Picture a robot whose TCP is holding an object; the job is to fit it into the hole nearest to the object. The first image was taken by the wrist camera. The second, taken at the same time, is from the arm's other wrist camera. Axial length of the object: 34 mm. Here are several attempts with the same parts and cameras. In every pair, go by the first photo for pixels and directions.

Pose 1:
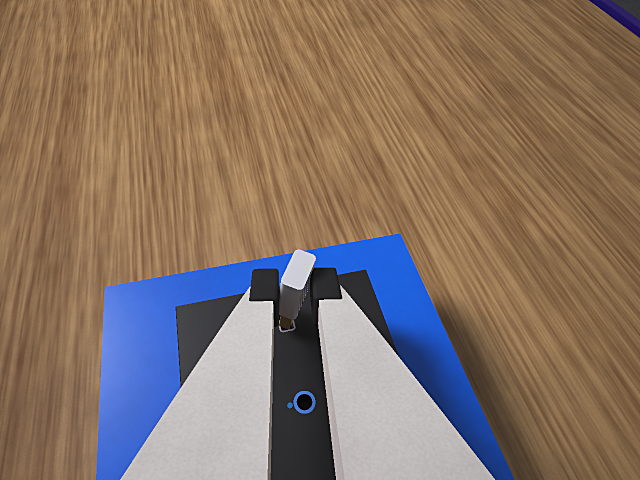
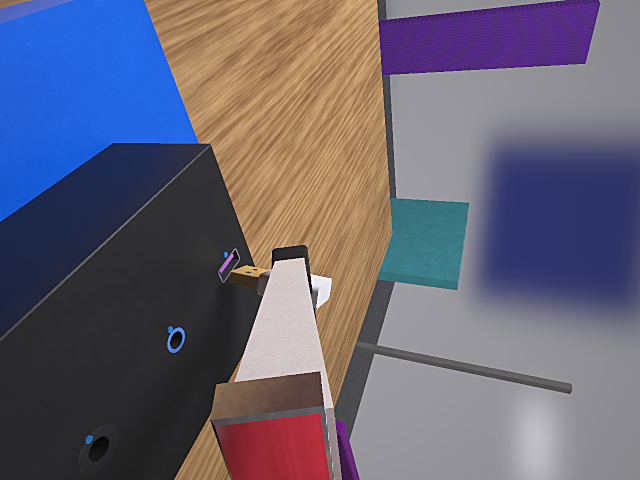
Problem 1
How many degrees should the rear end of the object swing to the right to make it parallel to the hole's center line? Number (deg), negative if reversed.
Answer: -5.3

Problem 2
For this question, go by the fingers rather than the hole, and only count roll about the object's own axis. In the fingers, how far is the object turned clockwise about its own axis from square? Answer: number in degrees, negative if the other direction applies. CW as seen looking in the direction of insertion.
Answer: 22.3

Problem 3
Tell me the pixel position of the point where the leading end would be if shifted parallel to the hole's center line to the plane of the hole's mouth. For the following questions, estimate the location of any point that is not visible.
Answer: (289, 320)

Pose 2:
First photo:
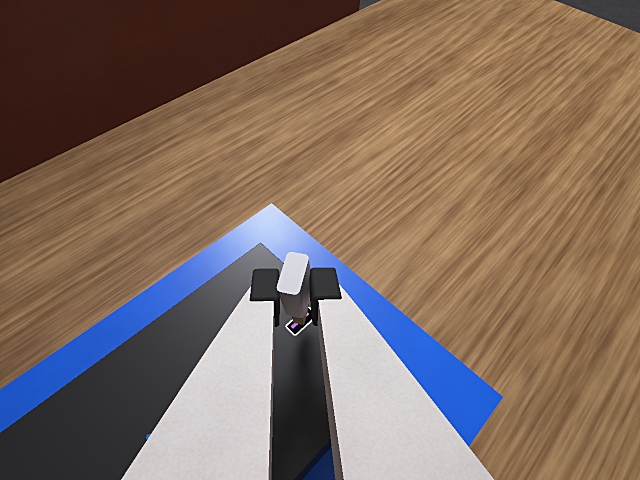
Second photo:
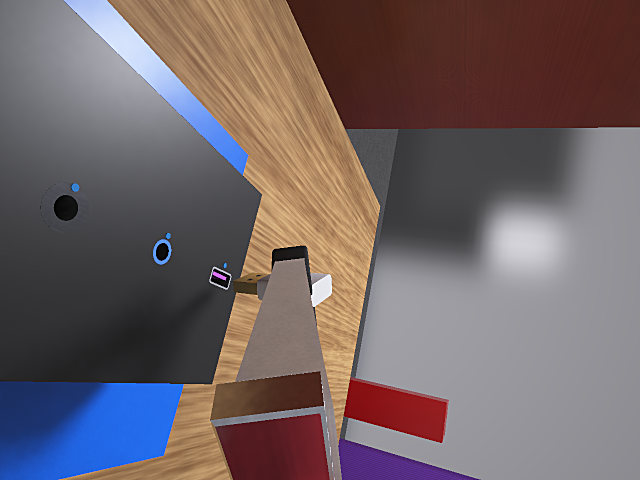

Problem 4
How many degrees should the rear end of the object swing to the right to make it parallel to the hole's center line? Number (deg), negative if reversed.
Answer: 6.4

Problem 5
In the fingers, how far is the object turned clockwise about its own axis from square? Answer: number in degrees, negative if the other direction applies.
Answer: 16.3

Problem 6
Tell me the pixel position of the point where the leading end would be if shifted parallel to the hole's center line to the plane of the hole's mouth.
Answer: (301, 320)

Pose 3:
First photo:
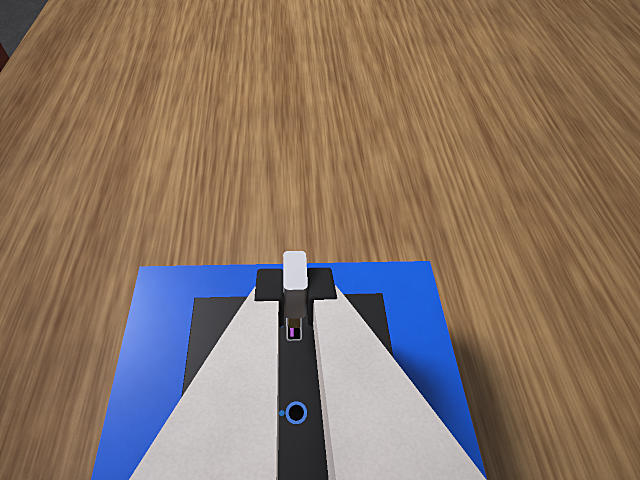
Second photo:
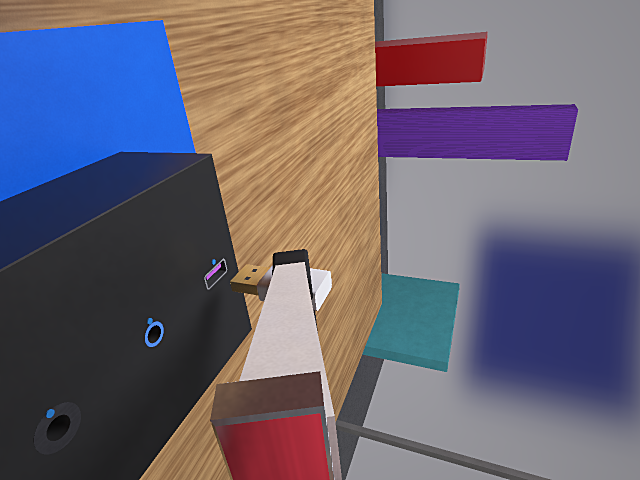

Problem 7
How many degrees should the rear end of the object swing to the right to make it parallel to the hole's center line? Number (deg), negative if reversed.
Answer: 0.0

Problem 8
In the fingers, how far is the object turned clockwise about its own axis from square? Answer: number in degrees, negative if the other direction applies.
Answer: 0.0

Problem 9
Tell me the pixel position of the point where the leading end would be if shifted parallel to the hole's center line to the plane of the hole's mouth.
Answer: (293, 324)
